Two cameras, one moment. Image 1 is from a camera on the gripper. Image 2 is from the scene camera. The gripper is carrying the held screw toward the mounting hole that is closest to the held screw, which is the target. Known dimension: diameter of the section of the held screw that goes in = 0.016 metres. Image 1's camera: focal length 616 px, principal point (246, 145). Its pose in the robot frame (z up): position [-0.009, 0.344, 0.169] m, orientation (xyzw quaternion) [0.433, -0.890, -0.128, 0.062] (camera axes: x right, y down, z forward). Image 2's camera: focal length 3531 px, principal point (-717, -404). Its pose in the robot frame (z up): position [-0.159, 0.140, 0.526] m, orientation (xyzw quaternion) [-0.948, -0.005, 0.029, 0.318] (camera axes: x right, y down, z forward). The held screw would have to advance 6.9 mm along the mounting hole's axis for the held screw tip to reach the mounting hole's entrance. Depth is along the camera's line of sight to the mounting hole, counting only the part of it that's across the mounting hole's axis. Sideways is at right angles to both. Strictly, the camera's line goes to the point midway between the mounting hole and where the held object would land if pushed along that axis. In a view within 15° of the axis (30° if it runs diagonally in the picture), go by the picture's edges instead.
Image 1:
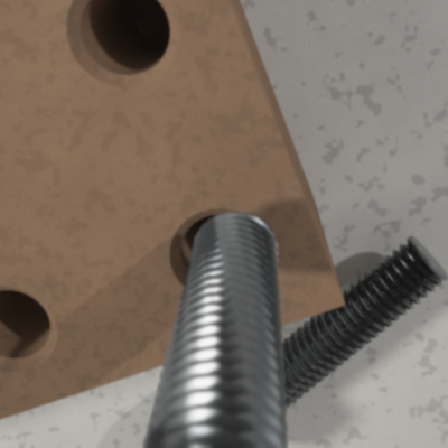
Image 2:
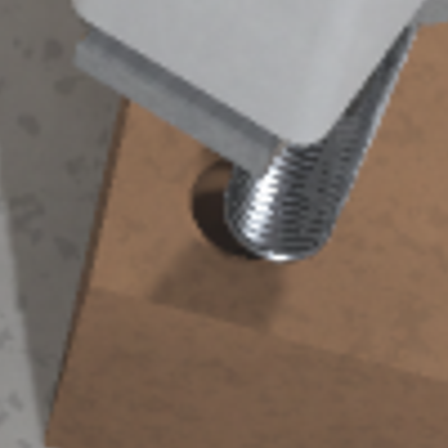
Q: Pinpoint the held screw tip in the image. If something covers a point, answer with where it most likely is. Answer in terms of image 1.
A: (235, 248)
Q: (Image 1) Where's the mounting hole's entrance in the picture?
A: (220, 256)
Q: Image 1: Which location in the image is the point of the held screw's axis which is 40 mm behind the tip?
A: (222, 388)
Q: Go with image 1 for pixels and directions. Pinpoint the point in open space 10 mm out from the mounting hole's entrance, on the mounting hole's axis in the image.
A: (218, 280)
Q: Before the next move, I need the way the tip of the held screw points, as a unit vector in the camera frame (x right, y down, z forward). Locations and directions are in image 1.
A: [0.03, -0.28, 0.96]
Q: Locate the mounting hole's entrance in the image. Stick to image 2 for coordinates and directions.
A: (249, 201)
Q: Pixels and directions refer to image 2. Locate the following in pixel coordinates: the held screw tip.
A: (277, 214)
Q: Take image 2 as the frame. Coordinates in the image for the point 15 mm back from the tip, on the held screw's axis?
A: (297, 162)
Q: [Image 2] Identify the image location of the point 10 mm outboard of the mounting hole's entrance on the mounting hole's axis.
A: (261, 168)
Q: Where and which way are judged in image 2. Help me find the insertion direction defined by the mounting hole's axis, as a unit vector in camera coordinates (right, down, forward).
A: [0.05, 0.60, 0.80]
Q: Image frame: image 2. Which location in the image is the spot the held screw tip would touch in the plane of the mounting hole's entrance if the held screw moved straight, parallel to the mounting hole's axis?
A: (269, 236)
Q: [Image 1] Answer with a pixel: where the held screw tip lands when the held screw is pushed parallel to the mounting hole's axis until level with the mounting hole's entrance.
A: (236, 232)
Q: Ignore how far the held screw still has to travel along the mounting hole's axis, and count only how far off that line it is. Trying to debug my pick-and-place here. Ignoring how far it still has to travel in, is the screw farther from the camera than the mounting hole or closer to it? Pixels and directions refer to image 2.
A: Closer
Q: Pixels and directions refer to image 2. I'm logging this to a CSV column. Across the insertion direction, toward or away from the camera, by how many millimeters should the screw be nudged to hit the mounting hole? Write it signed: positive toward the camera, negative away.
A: -4.3
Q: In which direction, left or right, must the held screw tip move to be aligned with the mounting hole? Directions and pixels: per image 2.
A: Left
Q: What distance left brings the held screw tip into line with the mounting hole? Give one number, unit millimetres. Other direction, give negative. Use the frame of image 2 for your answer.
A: 4.2
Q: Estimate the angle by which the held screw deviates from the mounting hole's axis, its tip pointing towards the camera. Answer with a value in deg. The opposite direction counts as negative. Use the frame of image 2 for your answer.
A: 1
